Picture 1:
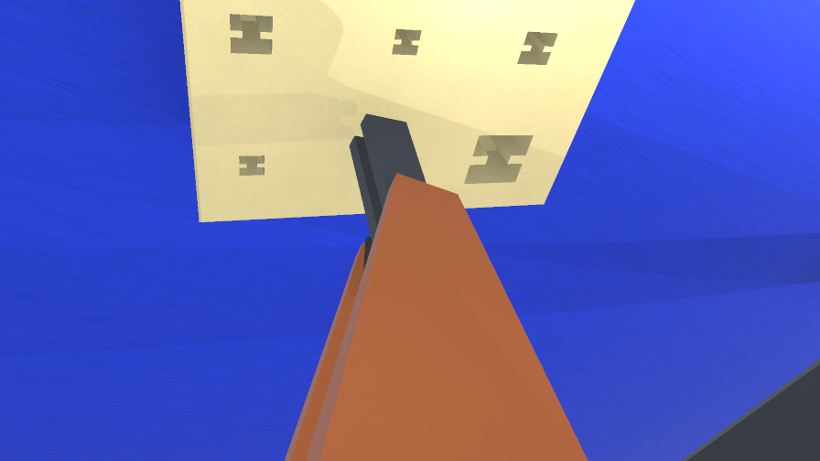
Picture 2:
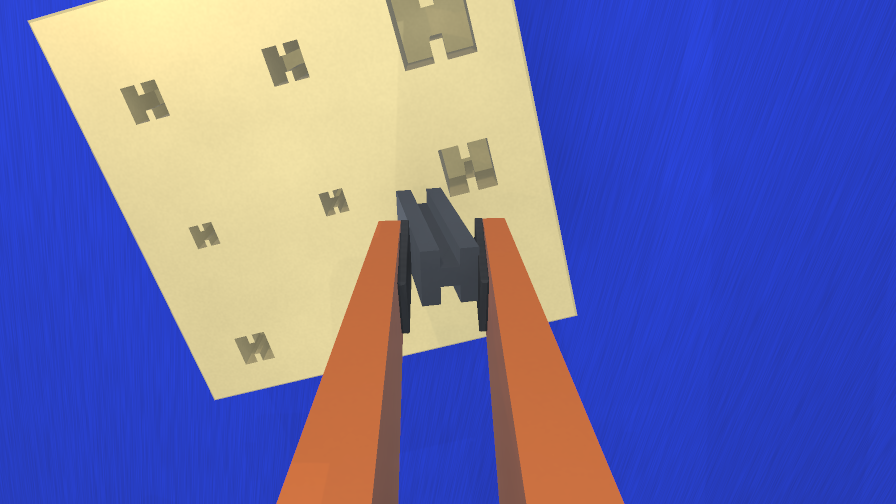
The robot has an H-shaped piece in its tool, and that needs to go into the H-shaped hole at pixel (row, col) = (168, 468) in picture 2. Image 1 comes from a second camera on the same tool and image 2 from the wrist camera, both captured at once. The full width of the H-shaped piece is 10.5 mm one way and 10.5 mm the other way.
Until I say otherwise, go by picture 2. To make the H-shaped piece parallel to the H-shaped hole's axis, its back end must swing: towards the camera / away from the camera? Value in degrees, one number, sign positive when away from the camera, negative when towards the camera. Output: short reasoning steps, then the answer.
Tip at [419, 210]
30 mm back along its center line: [441, 257]
If it were straight, that would be at [415, 263]
The difference has a component of 3.4 px towards the camera
At about 4.81 px/mm, that's 3.4 / 4.81 = 0.7 mm
Its back end leans asin(0.7 / 30) = 1° that way, so its tip points away from the camera
Final answer: 1
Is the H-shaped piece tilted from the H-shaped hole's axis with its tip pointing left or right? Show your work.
Tip at [419, 210]
30 mm back along its center line: [441, 257]
If it were straight, that would be at [415, 263]
The difference has a component of 25.8 px right
At about 5.26 px/mm, that's 25.8 / 5.26 = 4.9 mm
Its back end leans asin(4.9 / 30) = 9° that way, so its tip points left
Final answer: left
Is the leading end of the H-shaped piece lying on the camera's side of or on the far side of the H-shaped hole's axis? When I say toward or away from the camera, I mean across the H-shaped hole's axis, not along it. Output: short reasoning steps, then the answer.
Picture 2: tip at [419, 210], H-shaped hole at [468, 168]
Picture 1: tip at [377, 133], H-shaped hole at [383, 162]
Let g be the gap along the axis, d the offset away from picture 2's camera, and s the offset to the right in picture 2
s ≈ -12.0 mm
In picture 2 it looks 7.6 mm out along the axis: 0.27 g + 0.95 d + 0.14 s = 7.6
In picture 1 it looks -6.8 mm out along the axis: 0.65 g - 0.47 d + 0.6 s = -6.8
Solving: g = 6.4 mm, d = 8.0 mm
Final answer: far side
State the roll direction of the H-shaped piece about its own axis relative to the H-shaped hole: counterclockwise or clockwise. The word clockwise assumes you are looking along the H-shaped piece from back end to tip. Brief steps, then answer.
Across its tip, its midline runs from [397, 212] to [441, 209]
Matched to the H-shaped hole, that would run from [397, 217] to [440, 204]
So it's rolled about 13° clockwise
Final answer: clockwise
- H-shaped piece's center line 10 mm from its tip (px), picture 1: [386, 164]
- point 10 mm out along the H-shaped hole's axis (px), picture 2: [470, 179]
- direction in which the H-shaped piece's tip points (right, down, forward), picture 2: [-0.18, -0.36, 0.92]
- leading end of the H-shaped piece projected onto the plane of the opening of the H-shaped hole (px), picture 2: [419, 202]
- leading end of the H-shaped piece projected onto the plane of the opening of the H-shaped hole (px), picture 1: [371, 119]
